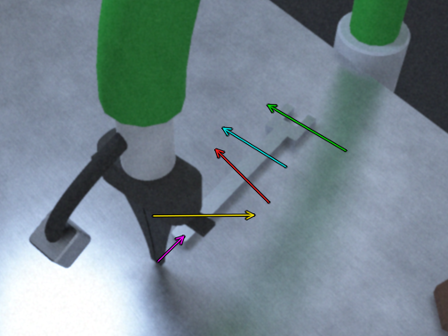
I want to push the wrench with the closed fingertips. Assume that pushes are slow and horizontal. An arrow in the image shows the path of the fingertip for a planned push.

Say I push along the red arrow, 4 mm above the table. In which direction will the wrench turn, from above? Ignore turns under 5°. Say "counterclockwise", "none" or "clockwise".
clockwise
